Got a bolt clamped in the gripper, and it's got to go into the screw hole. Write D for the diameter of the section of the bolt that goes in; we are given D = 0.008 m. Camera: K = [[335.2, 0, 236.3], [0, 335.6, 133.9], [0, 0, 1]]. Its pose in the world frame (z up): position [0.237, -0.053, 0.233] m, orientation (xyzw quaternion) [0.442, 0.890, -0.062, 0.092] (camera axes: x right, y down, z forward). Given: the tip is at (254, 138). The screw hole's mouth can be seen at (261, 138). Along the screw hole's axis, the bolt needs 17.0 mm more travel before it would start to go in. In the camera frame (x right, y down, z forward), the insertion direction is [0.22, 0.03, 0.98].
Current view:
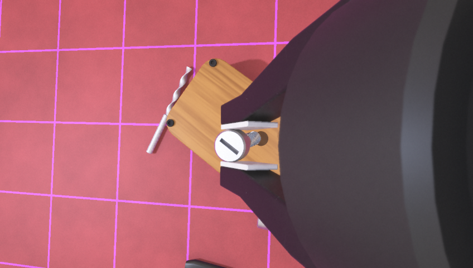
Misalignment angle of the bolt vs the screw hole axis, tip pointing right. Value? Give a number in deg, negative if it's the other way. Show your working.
Tip at (254, 138)
30 mm back along its center line: (238, 143)
If it were straight, that would be at (244, 137)
The difference has a component of 6.1 px left
At about 2.02 px/mm, that's 6.1 / 2.02 = 3.0 mm
Its tail end leans asin(3.0 / 30) = 6° that way, so its tip points right
So: 6

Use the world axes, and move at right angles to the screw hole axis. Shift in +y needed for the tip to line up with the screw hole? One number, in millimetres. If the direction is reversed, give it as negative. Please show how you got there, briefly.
Move right ≈ 1.2 mm, along [-0.61, 0.79, 0.00]
Move down in the image ≈ -0.1 mm, along [0.79, 0.61, 0.00]
y: 1.2 × 0.79 + -0.1 × 0.61 = 0.9 mm
So: 0.9

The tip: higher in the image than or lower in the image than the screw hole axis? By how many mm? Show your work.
Tip at (254, 138), screw hole at (261, 138)
Gap along the axis ≈ 17.0 mm
Pushed straight in, it lands at (259, 138)
Its miss has a component of 0.2 px down in the image
Scale that way ≈ 1.61 px/mm
Offset = 0.2 / 1.61 = 0.1 mm
So: 0.1 mm lower

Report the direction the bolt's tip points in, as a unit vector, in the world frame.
[-0.14, 0.02, -0.99]

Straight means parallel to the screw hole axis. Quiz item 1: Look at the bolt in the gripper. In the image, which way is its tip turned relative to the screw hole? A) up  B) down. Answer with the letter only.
A

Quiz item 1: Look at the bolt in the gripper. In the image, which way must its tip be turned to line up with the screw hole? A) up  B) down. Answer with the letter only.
B

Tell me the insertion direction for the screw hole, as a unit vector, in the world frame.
[0.00, 0.00, -1.00]

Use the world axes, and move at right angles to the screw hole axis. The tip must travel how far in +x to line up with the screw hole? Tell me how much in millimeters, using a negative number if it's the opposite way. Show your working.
Move right ≈ 1.2 mm, along [-0.61, 0.79, 0.00]
Move down in the image ≈ -0.1 mm, along [0.79, 0.61, 0.00]
x: 1.2 × -0.61 + -0.1 × 0.79 = -0.8 mm
So: -0.8
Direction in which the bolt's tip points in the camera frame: [0.31, -0.07, 0.95]
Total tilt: 8°
